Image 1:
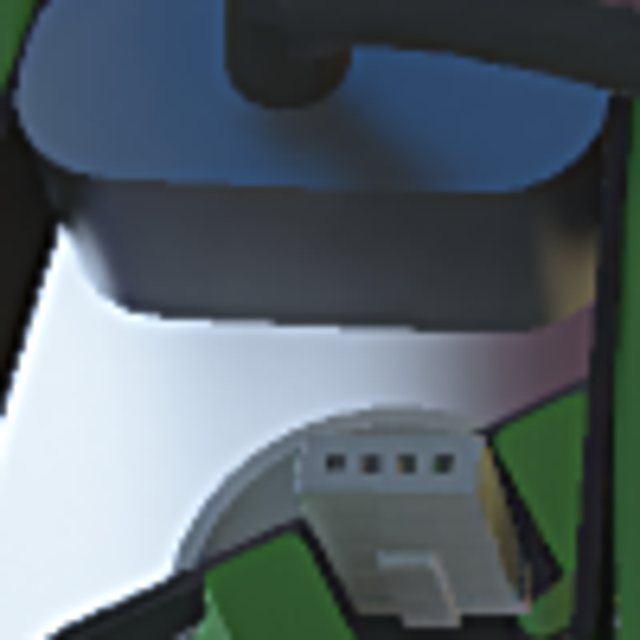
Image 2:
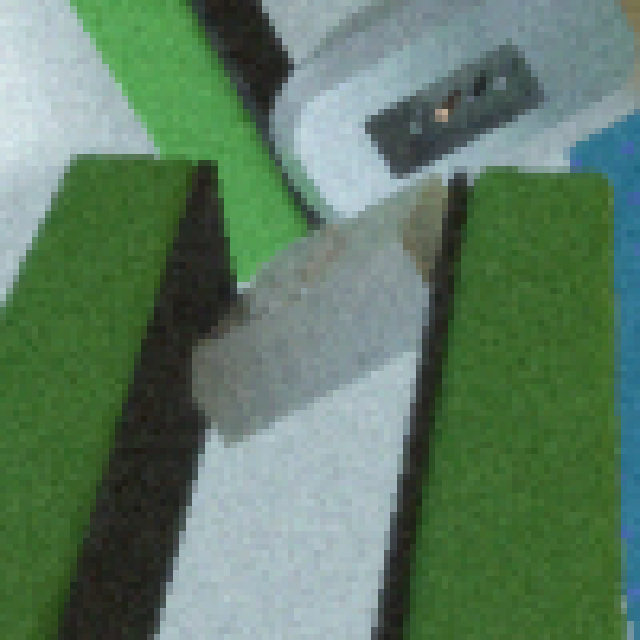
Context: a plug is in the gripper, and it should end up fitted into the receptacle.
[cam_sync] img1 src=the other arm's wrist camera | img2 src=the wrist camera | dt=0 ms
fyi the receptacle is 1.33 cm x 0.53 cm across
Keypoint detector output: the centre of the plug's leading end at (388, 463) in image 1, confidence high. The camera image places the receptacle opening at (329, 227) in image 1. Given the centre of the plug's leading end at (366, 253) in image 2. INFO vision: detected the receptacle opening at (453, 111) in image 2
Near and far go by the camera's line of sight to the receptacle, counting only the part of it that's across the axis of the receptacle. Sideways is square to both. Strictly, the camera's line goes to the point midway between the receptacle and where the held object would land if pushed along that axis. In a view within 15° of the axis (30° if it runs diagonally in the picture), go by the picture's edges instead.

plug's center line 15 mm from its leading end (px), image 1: (429, 564)
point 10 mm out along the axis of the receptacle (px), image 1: (352, 317)
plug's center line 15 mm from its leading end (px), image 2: (320, 330)
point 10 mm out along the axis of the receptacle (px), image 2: (428, 154)
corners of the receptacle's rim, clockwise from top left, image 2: (359, 122), (512, 38), (549, 100), (397, 182)
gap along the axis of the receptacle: 29.5 mm
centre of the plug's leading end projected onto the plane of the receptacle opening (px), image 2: (452, 112)
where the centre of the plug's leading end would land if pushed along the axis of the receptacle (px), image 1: (327, 227)
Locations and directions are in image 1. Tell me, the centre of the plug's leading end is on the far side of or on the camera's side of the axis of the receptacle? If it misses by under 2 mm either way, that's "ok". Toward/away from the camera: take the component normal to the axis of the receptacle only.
ok
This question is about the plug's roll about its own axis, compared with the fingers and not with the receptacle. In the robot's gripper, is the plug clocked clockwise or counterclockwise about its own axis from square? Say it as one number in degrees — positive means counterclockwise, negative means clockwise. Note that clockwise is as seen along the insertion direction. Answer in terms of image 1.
+31
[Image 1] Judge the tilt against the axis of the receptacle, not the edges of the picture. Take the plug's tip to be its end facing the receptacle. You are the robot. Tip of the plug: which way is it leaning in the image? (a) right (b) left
b
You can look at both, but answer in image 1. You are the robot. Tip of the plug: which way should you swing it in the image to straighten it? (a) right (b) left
a
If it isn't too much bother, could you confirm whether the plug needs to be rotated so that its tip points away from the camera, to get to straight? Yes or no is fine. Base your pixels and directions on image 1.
No
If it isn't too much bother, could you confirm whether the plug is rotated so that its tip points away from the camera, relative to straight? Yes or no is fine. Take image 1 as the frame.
Yes
